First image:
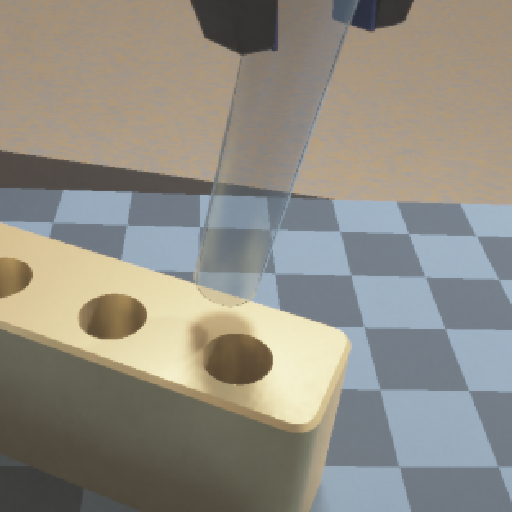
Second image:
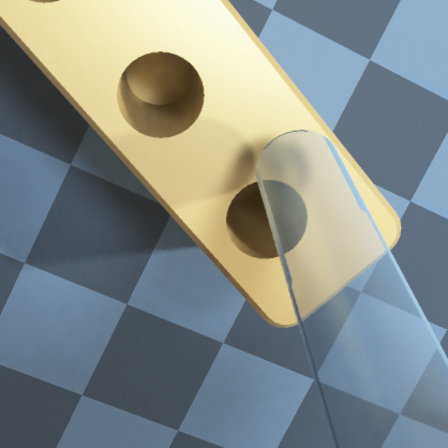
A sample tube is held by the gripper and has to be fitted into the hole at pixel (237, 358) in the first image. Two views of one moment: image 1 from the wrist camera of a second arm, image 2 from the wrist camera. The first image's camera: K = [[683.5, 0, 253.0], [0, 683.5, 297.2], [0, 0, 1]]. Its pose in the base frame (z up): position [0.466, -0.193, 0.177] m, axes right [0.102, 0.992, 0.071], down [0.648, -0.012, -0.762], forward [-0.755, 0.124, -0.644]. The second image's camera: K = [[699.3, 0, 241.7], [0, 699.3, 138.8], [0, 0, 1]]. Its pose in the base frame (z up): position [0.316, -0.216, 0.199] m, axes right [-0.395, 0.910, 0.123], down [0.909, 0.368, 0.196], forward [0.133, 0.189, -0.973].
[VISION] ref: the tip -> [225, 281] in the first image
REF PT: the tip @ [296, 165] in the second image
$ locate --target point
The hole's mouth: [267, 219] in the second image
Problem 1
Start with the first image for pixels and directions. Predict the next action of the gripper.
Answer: Tilt the sample tube's rear end 8 deg left and 13 deg to the far side, pivoting on its tip. Move the sample tube 4 mm right and 14 mm to the near side. Then push it straight in.
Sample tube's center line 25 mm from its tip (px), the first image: [245, 213]
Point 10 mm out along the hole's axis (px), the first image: [240, 328]
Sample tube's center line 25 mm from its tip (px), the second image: [326, 239]
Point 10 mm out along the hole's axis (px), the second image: [274, 235]
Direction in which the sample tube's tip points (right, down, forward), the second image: [-0.12, -0.45, 0.89]
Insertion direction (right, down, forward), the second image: [-0.12, -0.20, 0.97]
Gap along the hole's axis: 12 mm
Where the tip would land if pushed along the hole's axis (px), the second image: [285, 152]
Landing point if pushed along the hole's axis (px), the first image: [223, 317]
